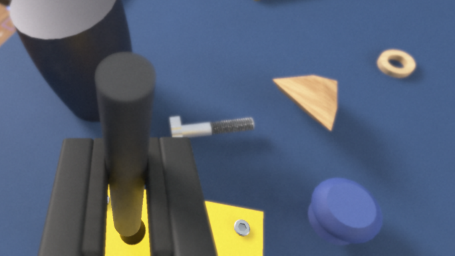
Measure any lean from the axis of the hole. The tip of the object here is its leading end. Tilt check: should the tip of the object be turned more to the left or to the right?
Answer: right

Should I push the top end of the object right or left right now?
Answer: Left
